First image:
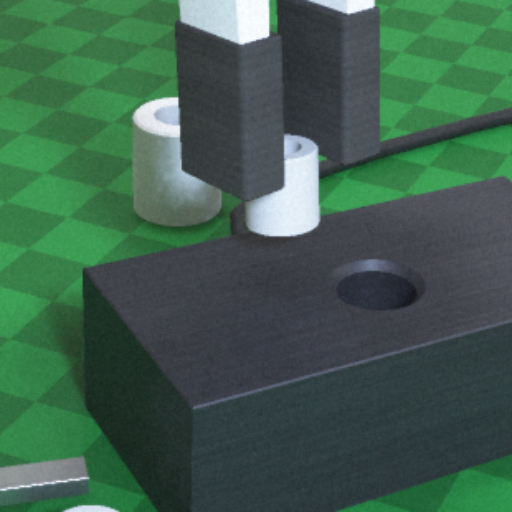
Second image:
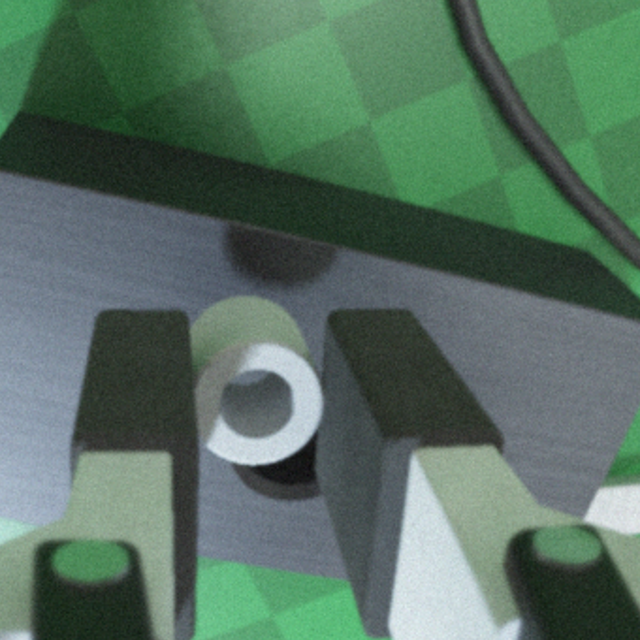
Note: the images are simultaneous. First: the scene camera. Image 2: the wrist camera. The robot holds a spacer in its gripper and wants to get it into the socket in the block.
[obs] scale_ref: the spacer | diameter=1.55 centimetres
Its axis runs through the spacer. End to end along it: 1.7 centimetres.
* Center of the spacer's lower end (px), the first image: [282, 221]
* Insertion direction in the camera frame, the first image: [-0.08, 0.89, 0.44]
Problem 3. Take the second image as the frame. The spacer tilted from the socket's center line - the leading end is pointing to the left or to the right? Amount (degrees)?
Left, 2°
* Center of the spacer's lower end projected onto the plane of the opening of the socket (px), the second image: [238, 323]
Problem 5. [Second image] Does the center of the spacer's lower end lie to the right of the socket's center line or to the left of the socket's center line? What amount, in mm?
Left, 4.7 mm
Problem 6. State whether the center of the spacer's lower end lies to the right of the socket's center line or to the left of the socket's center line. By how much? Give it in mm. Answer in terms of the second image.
Left, 4.7 mm
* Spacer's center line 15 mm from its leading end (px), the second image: [255, 398]
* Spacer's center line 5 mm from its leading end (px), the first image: [282, 199]
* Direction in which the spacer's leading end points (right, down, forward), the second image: [-0.01, -0.28, 0.96]
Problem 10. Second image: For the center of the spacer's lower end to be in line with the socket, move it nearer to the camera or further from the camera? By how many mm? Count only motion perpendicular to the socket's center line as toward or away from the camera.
Further, 21.6 mm
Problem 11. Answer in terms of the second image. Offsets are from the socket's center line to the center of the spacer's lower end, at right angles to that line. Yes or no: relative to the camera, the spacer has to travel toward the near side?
No
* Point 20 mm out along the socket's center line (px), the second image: [315, 524]
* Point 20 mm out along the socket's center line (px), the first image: [383, 200]
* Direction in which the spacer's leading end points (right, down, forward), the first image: [-0.01, 0.93, 0.37]
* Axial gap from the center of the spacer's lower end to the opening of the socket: 9.5 mm
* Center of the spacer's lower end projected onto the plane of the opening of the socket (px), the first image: [281, 259]
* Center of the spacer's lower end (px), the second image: [244, 353]
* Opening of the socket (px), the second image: [297, 445]
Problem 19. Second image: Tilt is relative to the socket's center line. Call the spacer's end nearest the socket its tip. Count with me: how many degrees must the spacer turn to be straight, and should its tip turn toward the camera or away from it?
6 degrees, toward the camera.
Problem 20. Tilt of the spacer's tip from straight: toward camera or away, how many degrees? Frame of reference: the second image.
Away, 6°
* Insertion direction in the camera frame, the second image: [0.00, -0.38, 0.92]
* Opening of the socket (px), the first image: [377, 284]
